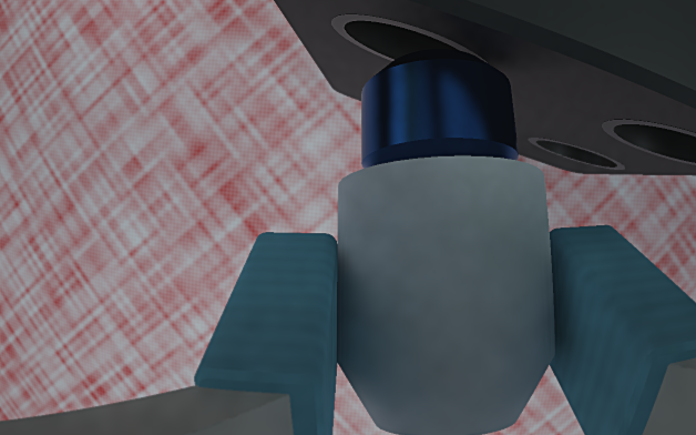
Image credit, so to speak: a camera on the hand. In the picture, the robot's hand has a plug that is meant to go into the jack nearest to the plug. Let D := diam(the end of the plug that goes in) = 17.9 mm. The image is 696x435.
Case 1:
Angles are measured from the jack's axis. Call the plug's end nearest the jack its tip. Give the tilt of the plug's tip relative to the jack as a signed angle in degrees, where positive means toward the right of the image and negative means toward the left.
-19°
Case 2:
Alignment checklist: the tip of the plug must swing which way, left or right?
right
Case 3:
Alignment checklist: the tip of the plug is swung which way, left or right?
left
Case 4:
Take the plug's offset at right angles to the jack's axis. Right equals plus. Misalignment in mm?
3.7 mm
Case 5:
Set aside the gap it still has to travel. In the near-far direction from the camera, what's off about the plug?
It's too near the camera.
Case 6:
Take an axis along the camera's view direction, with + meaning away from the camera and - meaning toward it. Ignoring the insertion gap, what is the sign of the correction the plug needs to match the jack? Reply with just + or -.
+
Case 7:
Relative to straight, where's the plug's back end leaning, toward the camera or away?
It's leaning toward the camera.
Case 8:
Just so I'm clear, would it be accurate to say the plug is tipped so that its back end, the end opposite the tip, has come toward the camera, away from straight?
Yes
